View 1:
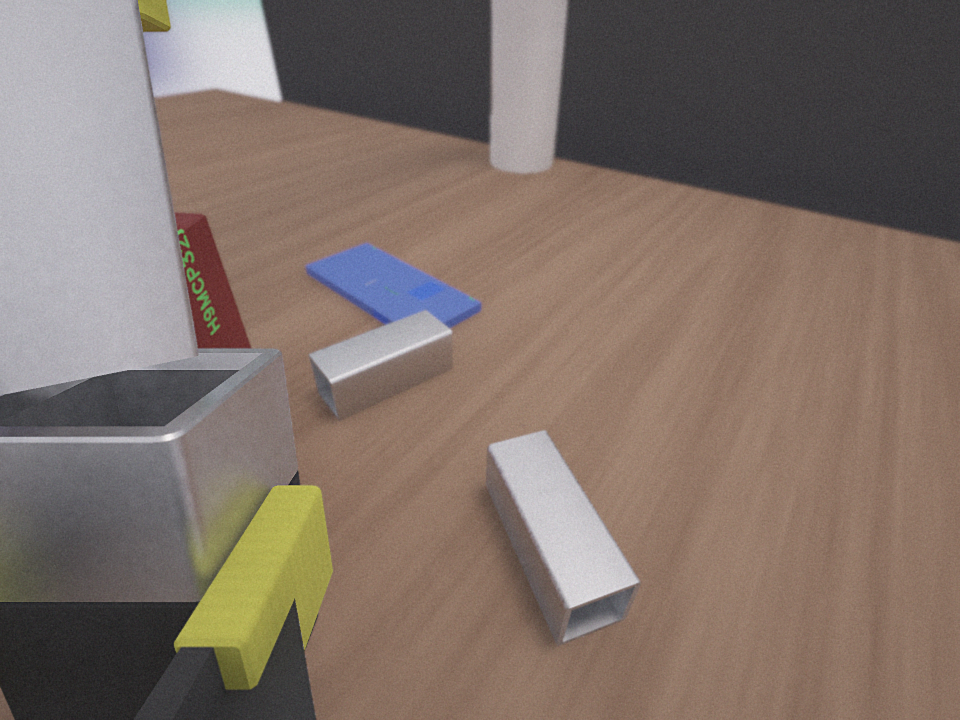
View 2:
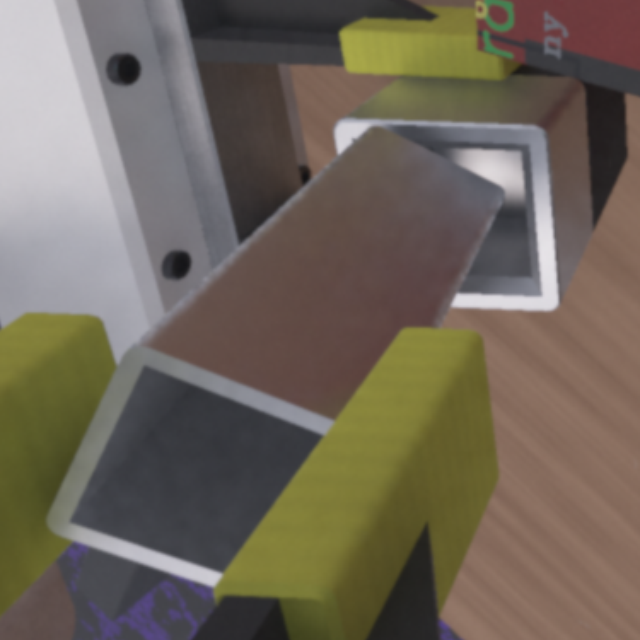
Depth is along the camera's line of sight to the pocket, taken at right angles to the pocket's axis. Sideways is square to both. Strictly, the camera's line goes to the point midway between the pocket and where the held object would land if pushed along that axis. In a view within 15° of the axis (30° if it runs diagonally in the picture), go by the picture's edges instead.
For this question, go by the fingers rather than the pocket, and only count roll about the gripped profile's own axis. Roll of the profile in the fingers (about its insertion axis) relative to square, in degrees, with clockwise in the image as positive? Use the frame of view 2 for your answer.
30°

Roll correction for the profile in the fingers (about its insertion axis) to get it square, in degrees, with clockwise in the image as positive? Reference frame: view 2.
-30°

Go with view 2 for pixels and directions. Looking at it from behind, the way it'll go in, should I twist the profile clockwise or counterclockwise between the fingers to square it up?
counterclockwise

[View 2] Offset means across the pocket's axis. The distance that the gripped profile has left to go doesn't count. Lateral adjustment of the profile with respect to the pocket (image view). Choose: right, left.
Right

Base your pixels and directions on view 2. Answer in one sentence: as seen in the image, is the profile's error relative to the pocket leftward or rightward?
Its error is leftward.

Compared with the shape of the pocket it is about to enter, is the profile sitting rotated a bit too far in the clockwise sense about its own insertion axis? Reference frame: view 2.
Yes

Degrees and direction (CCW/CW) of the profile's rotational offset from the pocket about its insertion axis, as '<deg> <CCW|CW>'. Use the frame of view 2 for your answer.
31 CW

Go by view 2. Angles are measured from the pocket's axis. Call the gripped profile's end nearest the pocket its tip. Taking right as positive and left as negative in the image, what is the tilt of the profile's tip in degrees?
-4°

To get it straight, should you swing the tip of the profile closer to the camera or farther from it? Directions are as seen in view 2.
closer
